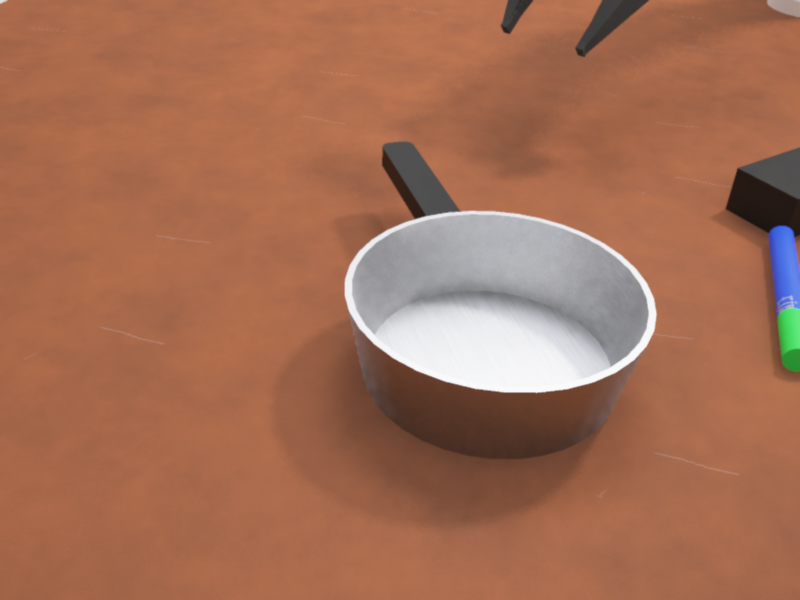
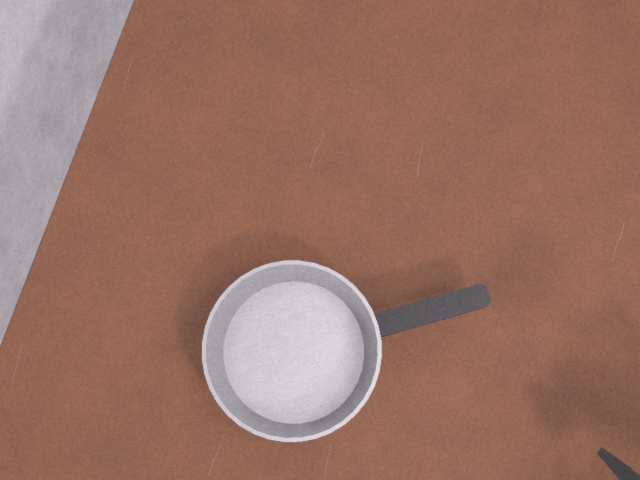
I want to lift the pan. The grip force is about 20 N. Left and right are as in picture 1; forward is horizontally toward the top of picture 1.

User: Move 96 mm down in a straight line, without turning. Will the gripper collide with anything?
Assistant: Yes.
